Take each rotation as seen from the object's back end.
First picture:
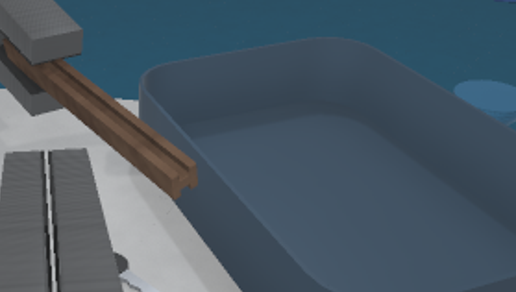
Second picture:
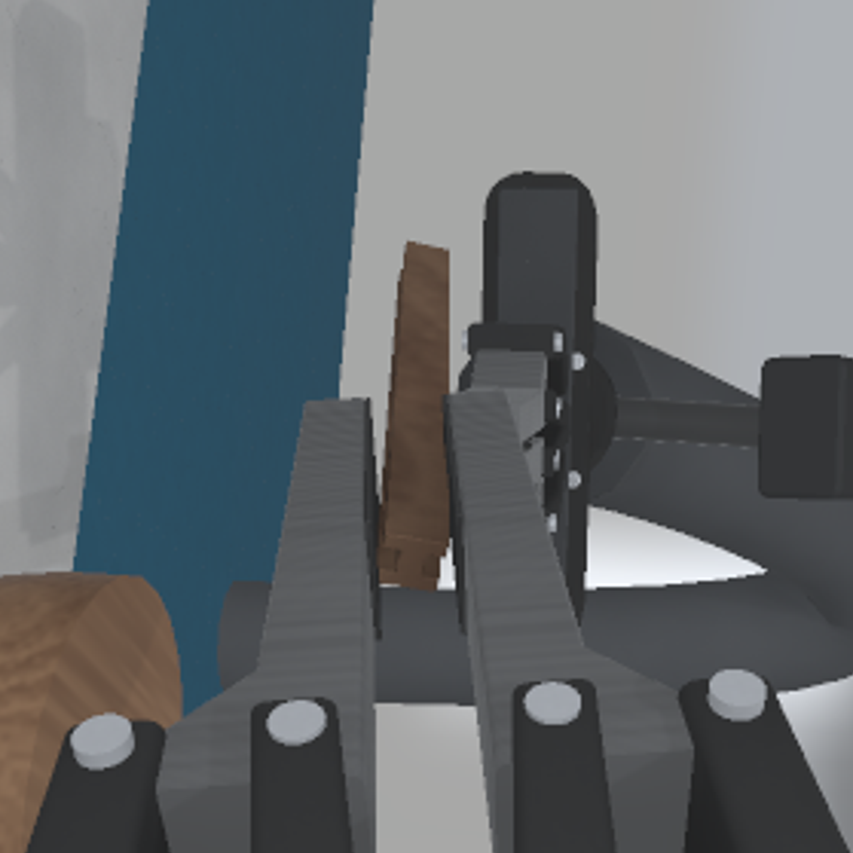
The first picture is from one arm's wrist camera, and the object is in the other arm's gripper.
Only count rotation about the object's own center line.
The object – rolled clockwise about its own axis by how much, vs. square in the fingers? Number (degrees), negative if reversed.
14.3
